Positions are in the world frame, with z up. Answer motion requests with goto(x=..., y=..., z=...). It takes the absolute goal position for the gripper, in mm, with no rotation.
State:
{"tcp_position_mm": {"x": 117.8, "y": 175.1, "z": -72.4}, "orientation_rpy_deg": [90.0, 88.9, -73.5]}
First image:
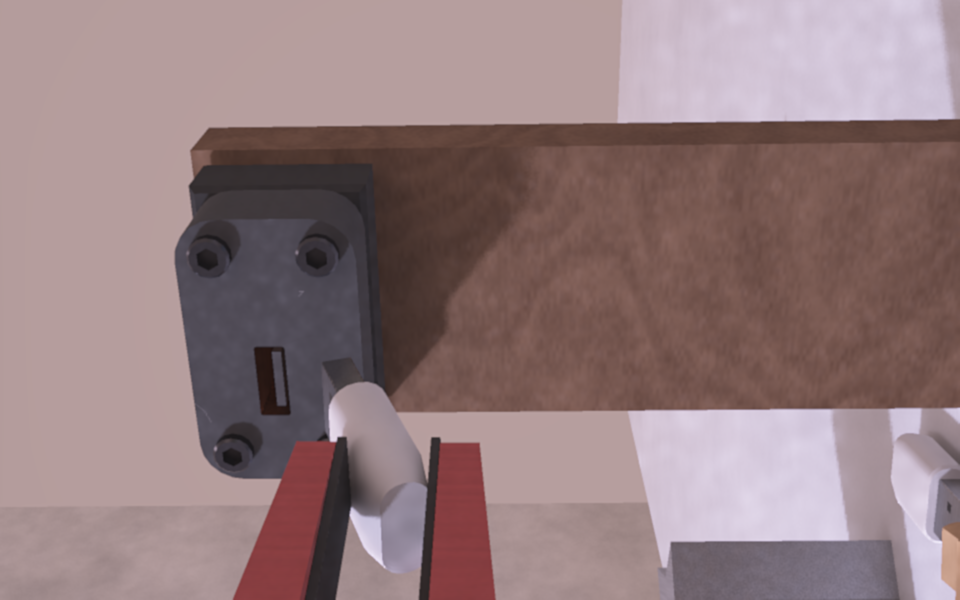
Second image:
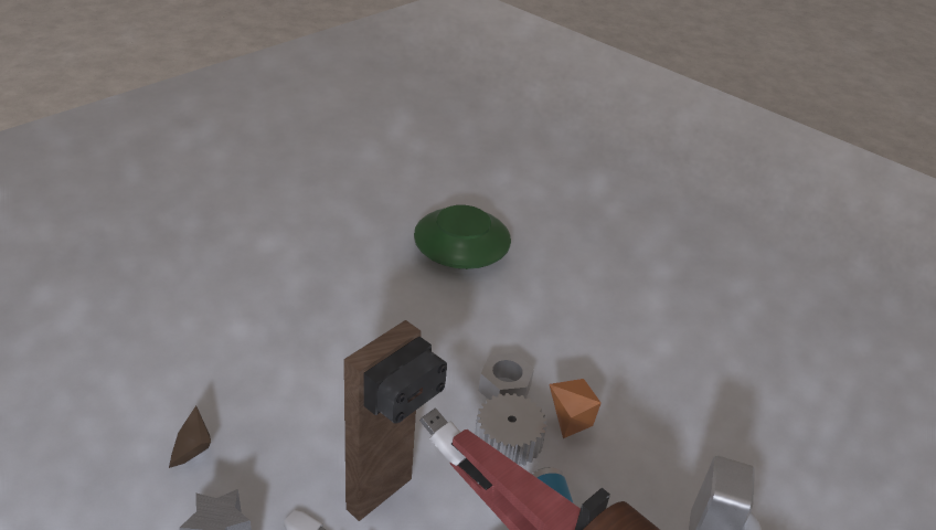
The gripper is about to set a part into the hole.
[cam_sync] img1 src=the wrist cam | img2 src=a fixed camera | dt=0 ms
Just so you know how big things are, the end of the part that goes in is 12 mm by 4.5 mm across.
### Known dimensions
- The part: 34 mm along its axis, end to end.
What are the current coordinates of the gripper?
{"x": 117.8, "y": 175.1, "z": -72.4}

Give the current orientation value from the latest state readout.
[90.0, 88.9, -73.5]
